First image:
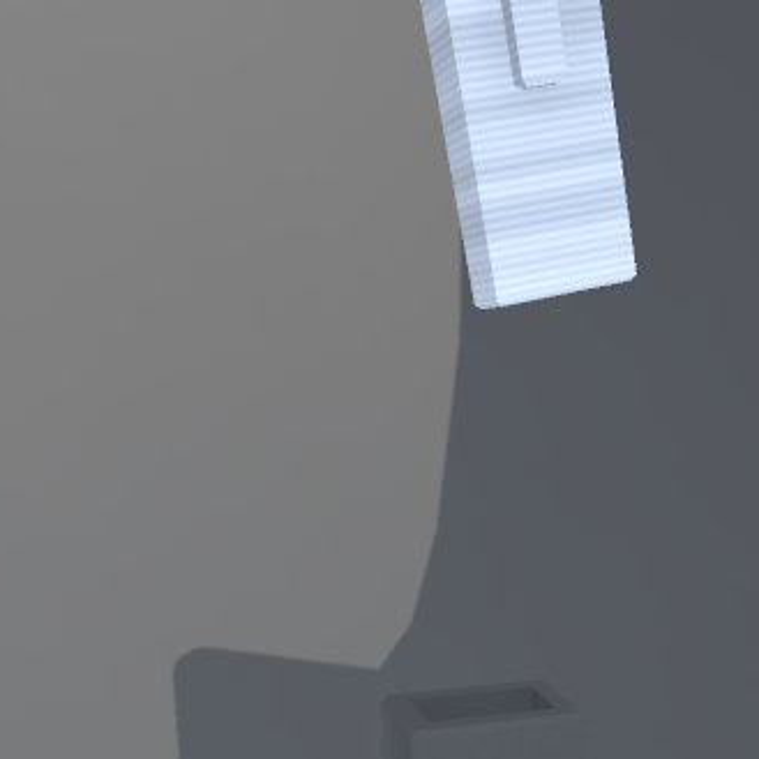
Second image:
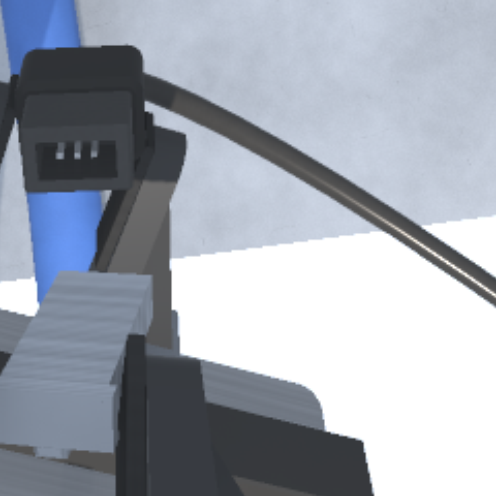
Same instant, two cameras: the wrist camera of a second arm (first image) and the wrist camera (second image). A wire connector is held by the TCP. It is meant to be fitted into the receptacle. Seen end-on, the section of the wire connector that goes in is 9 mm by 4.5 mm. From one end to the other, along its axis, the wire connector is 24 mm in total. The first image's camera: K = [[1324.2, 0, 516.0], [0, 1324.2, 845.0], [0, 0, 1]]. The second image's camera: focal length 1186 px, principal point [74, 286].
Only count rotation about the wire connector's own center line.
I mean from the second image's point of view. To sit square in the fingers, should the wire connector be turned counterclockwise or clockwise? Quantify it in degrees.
Clockwise, 7°
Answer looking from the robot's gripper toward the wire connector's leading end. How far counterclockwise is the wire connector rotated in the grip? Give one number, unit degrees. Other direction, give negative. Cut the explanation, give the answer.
7
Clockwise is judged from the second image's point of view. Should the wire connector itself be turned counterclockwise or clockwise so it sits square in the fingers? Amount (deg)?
Clockwise, 7°
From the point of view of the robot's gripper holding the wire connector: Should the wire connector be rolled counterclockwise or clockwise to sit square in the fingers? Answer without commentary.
Clockwise
